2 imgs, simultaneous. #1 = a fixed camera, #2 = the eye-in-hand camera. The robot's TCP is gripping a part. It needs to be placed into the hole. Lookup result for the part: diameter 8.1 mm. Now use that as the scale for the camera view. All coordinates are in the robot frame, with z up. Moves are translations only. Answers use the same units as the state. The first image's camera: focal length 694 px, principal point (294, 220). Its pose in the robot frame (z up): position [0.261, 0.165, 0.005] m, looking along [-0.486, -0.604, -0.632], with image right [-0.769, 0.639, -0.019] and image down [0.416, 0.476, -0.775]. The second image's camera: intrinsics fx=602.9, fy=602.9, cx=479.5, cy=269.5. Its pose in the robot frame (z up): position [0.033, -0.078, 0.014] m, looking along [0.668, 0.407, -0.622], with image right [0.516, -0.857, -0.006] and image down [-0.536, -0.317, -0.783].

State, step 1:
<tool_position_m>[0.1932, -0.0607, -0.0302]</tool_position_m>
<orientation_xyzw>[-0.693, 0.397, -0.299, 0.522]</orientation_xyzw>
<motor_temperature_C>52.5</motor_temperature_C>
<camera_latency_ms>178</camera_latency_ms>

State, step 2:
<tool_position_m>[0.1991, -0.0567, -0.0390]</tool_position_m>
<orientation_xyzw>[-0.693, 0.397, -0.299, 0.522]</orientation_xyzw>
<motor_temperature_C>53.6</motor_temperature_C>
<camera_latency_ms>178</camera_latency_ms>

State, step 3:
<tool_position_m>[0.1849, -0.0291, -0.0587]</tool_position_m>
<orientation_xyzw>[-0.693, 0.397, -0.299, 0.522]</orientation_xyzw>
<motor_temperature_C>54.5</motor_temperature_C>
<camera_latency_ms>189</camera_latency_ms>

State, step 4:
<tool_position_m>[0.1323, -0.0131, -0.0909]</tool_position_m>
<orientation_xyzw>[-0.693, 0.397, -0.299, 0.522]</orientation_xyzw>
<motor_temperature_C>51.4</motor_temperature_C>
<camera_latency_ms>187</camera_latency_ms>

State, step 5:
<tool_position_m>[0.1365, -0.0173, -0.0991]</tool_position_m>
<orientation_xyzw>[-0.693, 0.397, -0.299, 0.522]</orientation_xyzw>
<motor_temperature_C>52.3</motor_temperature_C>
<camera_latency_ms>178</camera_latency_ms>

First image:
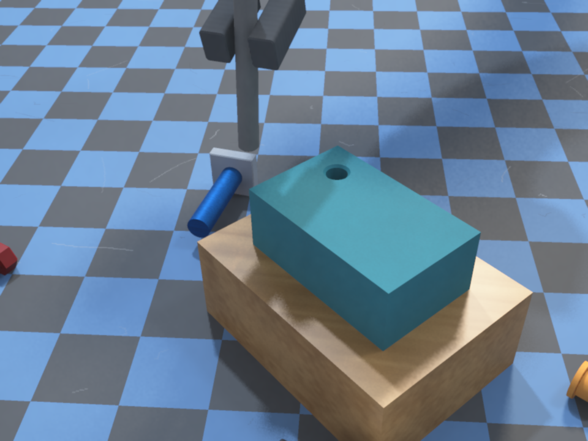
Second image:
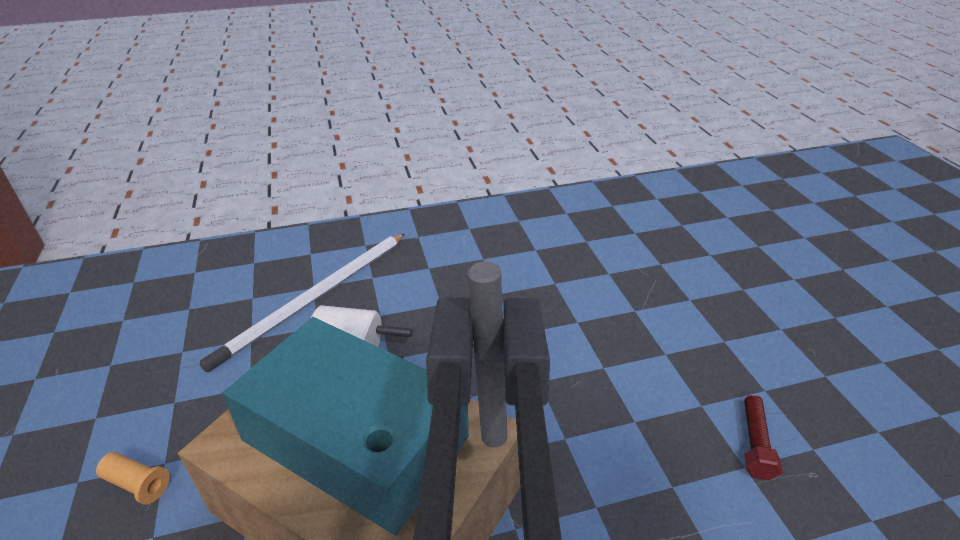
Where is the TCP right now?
[0.1365, -0.0173, -0.0991]
